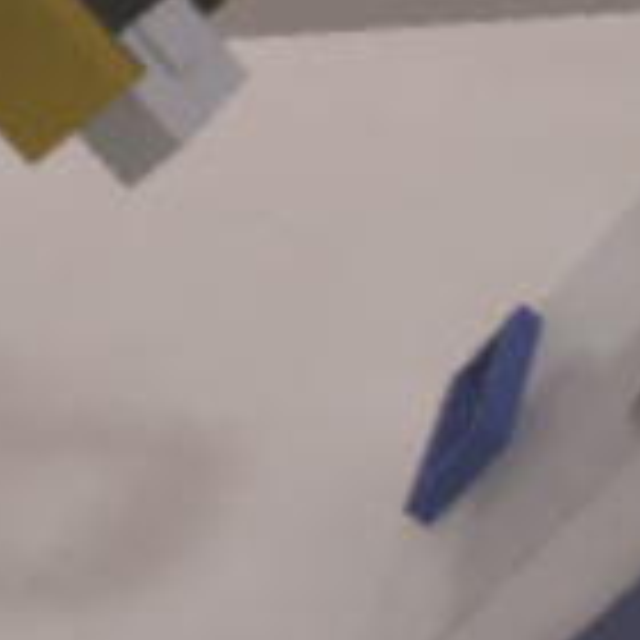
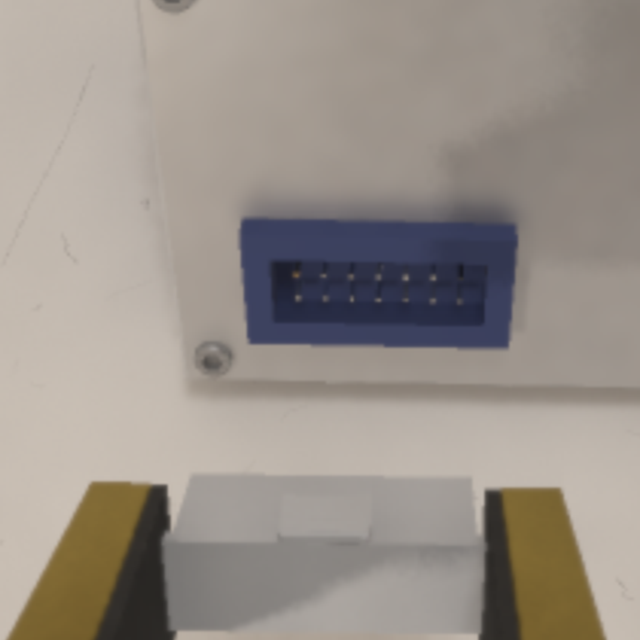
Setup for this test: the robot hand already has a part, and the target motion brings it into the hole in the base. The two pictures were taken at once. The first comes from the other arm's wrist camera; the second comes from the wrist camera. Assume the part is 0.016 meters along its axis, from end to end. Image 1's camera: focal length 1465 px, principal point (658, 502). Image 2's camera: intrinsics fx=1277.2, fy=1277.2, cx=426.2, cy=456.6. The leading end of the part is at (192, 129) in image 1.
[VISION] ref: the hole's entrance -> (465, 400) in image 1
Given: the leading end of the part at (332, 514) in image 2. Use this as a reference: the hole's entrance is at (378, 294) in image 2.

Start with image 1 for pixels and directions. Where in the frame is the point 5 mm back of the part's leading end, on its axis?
(168, 101)
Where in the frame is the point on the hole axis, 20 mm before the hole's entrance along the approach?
(362, 322)
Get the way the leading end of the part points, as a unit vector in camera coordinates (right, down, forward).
[0.57, 0.70, 0.43]
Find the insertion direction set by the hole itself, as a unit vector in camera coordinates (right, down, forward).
[0.75, 0.57, 0.32]
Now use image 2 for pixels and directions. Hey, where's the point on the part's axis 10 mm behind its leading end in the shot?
(327, 560)
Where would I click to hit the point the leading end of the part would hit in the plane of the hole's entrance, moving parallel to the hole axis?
(354, 256)
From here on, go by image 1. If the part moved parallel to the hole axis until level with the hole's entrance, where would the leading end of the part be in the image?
(494, 361)
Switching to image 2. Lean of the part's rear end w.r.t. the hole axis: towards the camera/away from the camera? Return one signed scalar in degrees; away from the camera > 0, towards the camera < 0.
-14
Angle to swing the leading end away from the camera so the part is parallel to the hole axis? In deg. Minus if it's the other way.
-14
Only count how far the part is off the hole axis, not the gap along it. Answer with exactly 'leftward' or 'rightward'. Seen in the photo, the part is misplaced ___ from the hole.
leftward
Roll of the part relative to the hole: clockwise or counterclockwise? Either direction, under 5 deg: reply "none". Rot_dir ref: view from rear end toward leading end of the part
none
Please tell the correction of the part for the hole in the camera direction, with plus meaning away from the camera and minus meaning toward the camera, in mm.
+6.4 mm
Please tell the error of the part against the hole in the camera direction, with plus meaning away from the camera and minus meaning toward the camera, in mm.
-6.4 mm
